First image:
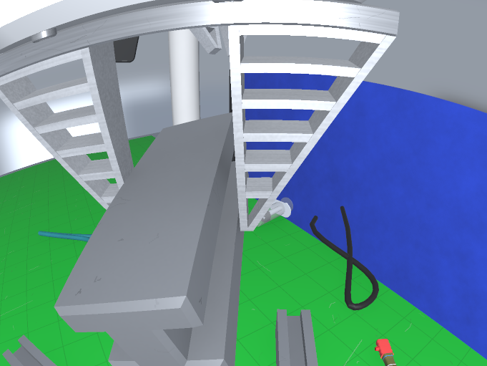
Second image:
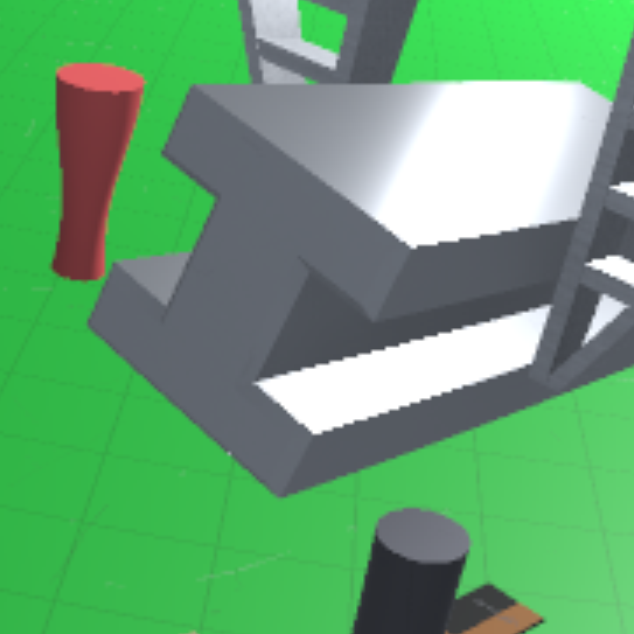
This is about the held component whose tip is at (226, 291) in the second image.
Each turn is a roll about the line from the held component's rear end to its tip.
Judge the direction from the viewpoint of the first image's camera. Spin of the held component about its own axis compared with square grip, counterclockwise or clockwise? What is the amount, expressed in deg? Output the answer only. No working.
counterclockwise, 10°

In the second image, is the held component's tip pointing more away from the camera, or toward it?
toward
